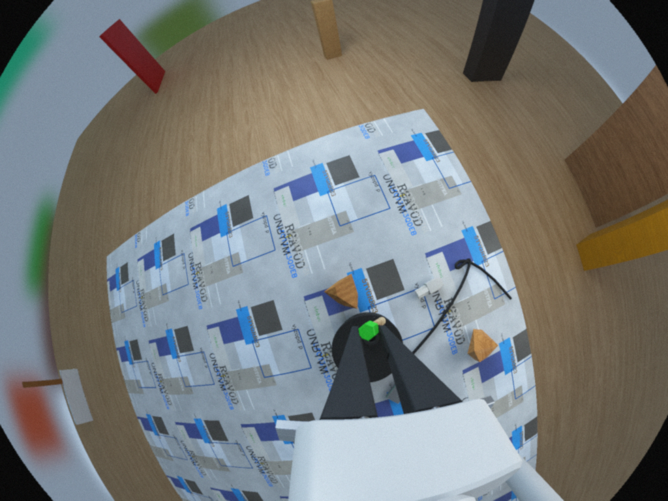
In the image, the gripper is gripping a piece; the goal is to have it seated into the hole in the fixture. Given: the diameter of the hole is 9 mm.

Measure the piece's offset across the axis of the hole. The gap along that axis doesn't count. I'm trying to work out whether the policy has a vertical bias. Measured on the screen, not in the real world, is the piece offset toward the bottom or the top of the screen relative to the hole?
Top
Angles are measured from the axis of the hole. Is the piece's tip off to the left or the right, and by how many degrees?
The right, 12°
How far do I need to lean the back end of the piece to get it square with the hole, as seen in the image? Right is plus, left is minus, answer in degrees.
12°
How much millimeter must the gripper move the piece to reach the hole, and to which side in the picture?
11 mm to the left
